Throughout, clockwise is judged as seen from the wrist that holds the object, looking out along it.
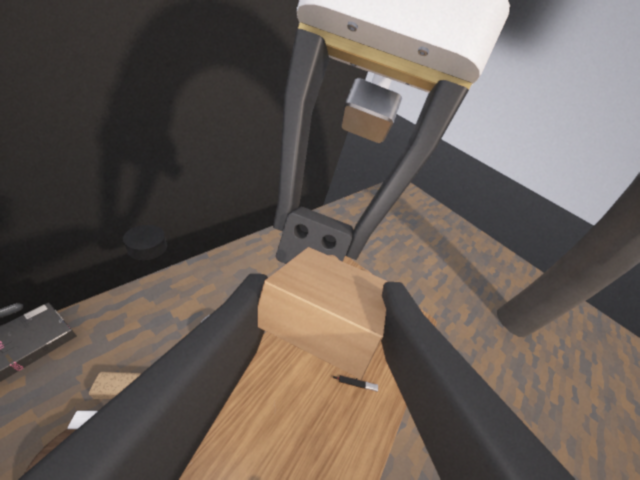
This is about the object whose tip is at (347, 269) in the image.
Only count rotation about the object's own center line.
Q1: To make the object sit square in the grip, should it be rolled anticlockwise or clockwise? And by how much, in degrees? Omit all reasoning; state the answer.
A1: Anticlockwise, 16°
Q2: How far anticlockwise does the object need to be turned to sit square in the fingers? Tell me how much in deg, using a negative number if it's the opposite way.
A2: 16
